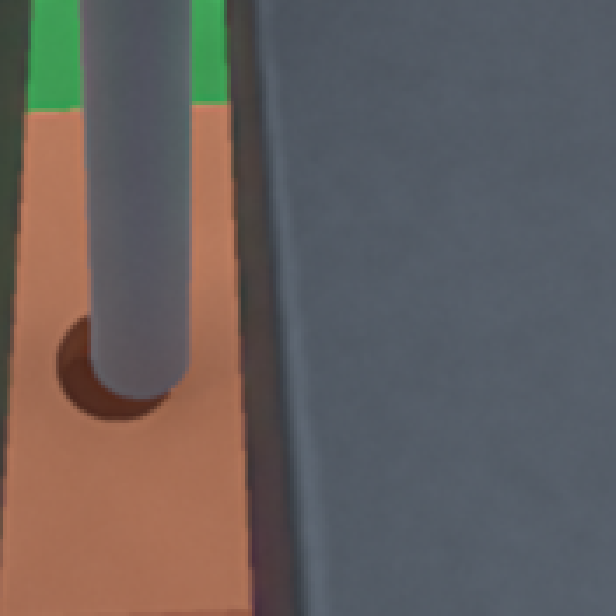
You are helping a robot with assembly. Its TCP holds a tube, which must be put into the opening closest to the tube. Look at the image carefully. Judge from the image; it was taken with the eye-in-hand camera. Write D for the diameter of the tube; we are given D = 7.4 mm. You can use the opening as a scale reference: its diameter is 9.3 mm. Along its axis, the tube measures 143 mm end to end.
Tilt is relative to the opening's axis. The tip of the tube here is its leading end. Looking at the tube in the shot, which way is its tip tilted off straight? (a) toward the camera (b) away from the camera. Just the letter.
a

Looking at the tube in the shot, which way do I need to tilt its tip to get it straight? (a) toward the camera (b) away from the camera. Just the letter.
b

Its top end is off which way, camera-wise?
Away from the camera.

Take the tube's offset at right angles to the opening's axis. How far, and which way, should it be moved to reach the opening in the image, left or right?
1.8 mm left

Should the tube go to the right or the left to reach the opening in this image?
The left

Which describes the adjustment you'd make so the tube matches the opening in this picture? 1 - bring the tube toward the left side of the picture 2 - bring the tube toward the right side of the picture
1
